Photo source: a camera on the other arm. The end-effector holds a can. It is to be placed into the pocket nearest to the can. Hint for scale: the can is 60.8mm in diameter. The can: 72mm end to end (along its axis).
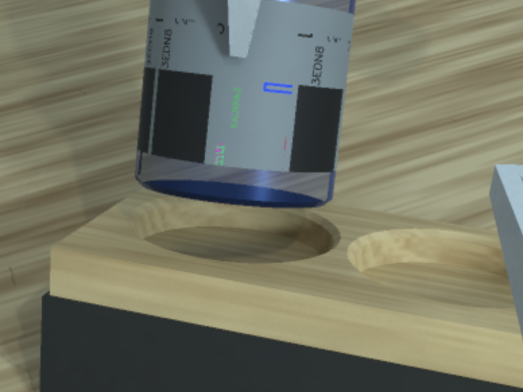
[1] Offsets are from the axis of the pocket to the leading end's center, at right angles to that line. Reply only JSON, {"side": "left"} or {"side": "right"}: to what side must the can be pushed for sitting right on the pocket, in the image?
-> {"side": "right"}
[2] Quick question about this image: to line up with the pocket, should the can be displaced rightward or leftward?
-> It should be displaced rightward.
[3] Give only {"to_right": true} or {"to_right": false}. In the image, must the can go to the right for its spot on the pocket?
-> {"to_right": true}
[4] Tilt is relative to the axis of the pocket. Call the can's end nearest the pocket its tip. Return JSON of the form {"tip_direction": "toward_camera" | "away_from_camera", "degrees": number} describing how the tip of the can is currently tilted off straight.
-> {"tip_direction": "toward_camera", "degrees": 10}
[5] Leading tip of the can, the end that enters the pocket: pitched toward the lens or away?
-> Toward the lens
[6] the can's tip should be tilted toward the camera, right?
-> no
